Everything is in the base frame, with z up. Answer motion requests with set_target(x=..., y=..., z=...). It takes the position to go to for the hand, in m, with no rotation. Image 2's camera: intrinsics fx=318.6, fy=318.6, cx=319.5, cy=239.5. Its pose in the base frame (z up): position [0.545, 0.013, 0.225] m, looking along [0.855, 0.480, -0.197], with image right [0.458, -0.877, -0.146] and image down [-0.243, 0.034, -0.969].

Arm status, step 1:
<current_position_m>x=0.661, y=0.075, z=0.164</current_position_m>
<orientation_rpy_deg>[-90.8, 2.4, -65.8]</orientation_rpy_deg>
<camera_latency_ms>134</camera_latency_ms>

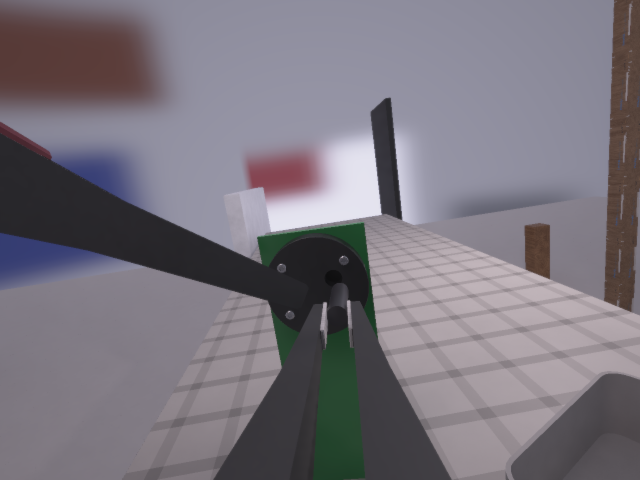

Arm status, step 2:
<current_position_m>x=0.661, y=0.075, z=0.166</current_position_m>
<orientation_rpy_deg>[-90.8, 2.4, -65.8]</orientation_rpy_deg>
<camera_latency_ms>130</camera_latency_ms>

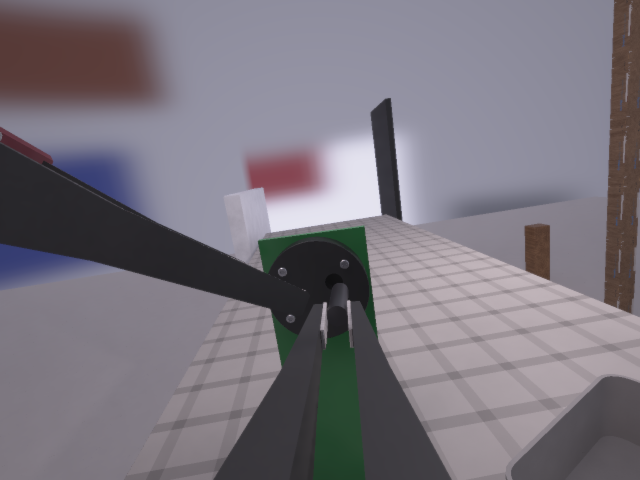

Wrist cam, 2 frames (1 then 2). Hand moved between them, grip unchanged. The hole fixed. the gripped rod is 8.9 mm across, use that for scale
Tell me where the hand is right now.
x=0.661, y=0.075, z=0.166

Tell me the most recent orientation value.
[-90.8, 2.4, -65.8]

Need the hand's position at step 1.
x=0.661, y=0.075, z=0.164
